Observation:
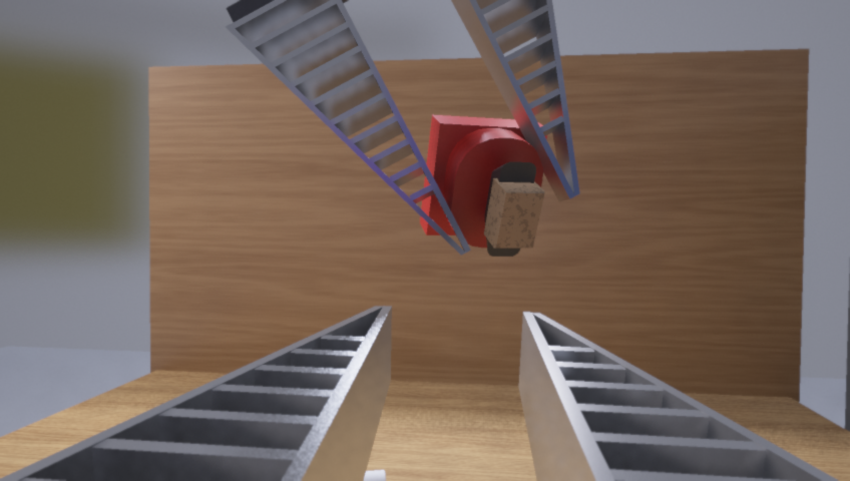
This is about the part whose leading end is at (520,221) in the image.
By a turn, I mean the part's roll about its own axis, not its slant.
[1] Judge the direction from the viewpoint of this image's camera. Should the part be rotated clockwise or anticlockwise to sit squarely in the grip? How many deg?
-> Anticlockwise, 32°

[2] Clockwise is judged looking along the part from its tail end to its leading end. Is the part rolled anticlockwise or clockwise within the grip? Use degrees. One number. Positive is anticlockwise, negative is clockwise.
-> 32

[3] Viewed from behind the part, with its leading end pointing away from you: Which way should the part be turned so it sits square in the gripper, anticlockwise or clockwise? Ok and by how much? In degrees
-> Clockwise, 32°
